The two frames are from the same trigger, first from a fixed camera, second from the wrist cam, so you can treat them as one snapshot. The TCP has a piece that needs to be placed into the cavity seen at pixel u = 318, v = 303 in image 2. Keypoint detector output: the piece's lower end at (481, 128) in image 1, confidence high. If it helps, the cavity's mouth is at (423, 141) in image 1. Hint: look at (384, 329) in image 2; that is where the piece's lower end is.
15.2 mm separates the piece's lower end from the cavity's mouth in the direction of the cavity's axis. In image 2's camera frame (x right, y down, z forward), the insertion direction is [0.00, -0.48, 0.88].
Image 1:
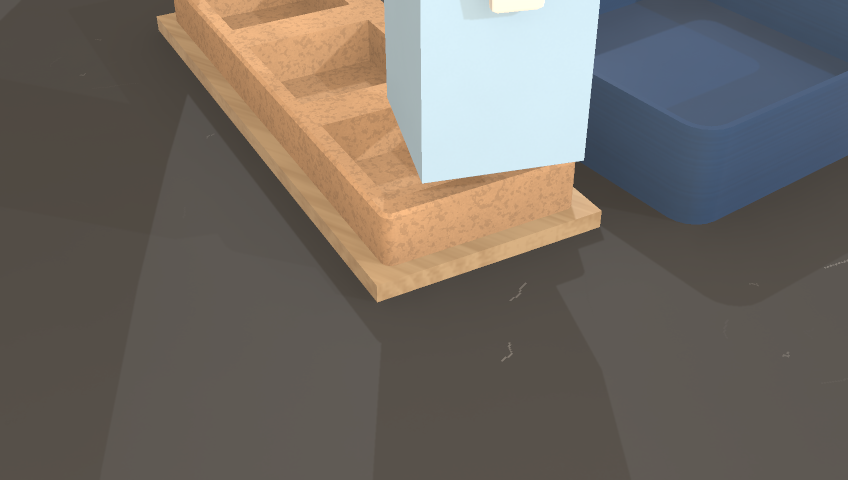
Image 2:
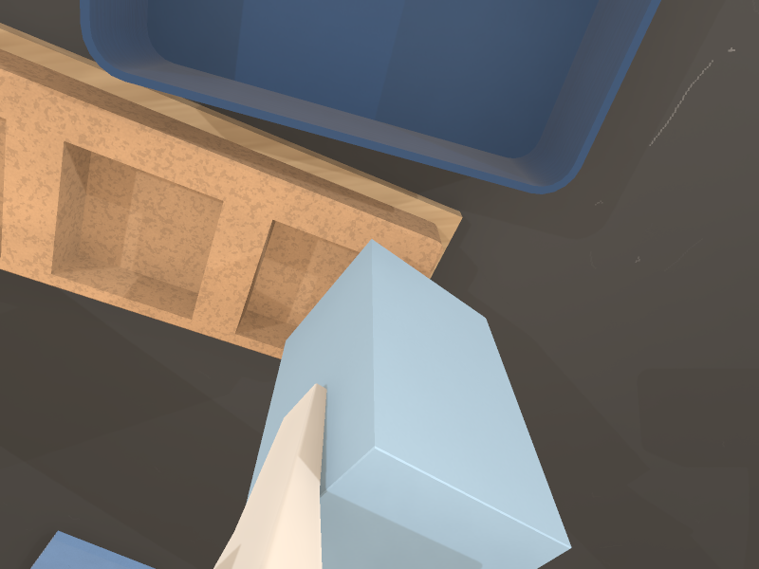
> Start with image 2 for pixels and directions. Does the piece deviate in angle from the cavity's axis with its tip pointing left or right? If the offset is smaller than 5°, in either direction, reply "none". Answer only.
none
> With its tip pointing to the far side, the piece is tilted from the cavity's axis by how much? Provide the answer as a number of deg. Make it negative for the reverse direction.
-2
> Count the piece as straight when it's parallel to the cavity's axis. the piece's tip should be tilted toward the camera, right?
no
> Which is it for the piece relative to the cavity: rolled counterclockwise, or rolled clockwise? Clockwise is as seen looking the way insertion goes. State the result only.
clockwise
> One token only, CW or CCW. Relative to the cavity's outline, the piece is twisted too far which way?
CW
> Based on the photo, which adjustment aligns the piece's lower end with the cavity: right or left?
left
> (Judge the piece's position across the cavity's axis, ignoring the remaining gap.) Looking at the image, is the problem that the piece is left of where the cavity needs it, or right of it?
It's right of it.
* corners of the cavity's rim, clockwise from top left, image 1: (321, 125), (452, 91), (529, 157), (389, 199)
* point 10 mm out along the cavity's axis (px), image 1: (423, 115)
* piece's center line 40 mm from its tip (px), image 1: (484, 15)
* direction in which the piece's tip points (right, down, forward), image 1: [0.00, 0.78, 0.62]
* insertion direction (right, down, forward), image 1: [0.00, 0.81, 0.59]
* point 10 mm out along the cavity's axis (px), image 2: (315, 317)
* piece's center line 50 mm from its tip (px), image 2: (390, 438)
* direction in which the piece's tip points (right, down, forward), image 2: [-0.02, -0.51, 0.86]
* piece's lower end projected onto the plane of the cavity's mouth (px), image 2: (384, 307)
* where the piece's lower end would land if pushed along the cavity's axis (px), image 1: (480, 168)
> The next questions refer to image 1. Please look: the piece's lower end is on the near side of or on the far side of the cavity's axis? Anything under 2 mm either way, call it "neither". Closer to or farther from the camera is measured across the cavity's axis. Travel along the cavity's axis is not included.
near side
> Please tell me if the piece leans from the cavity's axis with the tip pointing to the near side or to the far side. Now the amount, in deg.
far side, 2°
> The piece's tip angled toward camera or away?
away
